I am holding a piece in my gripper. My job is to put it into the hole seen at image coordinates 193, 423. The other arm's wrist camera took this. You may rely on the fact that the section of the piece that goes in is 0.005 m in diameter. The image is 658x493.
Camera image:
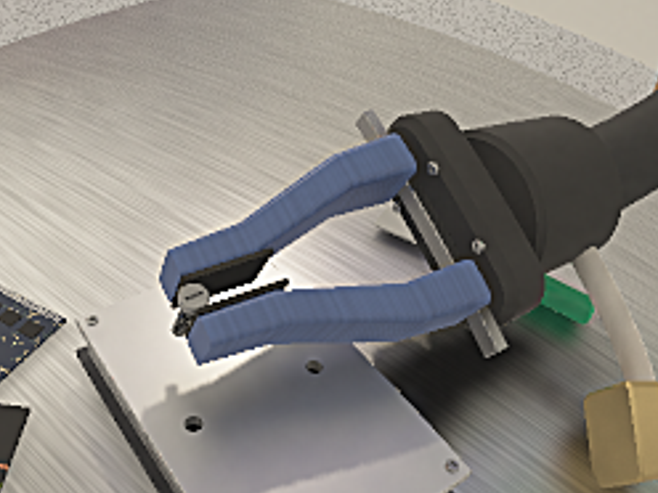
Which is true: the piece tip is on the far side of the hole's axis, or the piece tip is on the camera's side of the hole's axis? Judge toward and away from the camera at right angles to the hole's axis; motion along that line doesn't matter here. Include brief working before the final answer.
Leading end at (178, 330), hole at (193, 423)
Gap along the axis ≈ 13.8 mm
Pushed straight in, it lands at (179, 357)
Its miss has a component of 67.0 px away from the camera
Scale that way ≈ 2.24 px/mm
Offset = 67.0 / 2.24 = 29.9 mm
=> far side

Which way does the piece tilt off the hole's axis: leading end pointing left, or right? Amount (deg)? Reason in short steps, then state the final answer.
Leading end at (178, 330)
30 mm back along its center line: (194, 297)
If it were straight, that would be at (175, 263)
The difference has a component of 17.3 px right
At about 3.27 px/mm, that's 17.3 / 3.27 = 5.3 mm
Its top leans asin(5.3 / 30) = 10° that way, so its leading end points left
=> 10° left

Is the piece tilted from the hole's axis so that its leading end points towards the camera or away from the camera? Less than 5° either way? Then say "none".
away

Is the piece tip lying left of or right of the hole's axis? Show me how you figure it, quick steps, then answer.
Leading end at (178, 330), hole at (193, 423)
Gap along the axis ≈ 13.8 mm
Pushed straight in, it lands at (179, 357)
Its miss has a component of 11.7 px left
Scale that way ≈ 2.88 px/mm
Offset = 11.7 / 2.88 = 4.1 mm
=> left

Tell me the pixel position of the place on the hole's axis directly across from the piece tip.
(192, 398)
